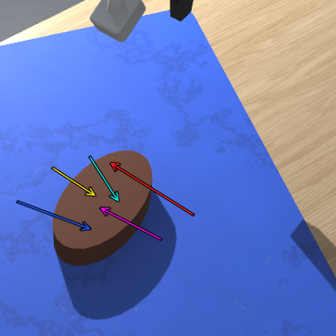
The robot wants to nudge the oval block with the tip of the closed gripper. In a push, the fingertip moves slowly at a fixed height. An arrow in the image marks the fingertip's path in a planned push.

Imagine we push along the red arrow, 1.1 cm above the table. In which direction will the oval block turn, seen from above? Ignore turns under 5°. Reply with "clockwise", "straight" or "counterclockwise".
counterclockwise
